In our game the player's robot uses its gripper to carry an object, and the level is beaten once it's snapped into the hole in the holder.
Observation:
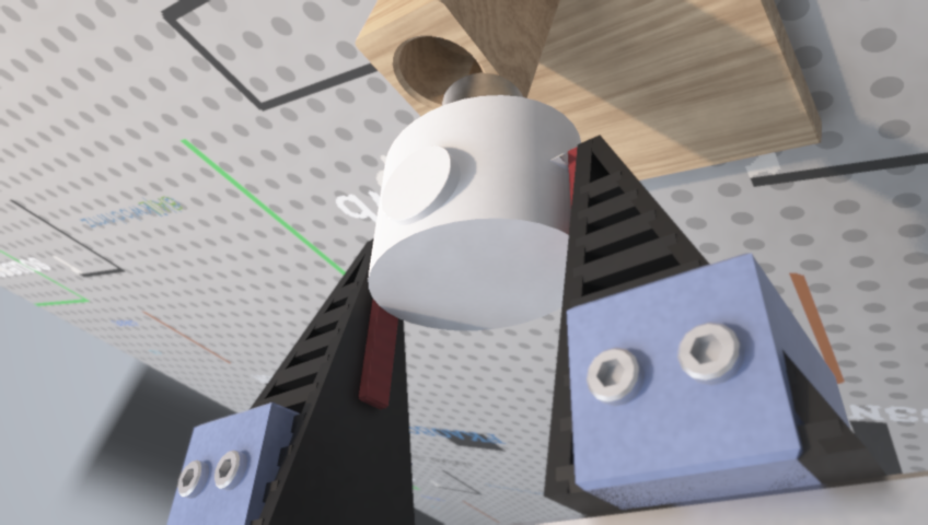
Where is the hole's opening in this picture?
(439, 76)
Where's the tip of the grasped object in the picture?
(483, 104)
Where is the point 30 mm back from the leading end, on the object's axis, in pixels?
(478, 244)
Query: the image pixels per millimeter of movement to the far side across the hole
4.0
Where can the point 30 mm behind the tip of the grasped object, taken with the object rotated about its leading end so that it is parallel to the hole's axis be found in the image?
(429, 246)
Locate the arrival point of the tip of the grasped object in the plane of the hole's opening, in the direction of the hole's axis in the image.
(486, 96)
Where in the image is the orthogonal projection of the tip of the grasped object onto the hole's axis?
(436, 84)
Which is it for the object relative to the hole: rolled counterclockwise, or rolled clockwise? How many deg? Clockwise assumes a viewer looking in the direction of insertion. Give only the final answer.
Clockwise, 1.5°
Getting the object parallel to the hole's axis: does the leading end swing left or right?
Right
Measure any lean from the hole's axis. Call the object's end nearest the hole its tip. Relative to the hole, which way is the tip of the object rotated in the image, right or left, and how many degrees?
Left, 12.2 degrees
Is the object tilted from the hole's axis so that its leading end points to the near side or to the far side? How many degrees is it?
Far side, 8.4°
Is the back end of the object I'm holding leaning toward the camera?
Yes.
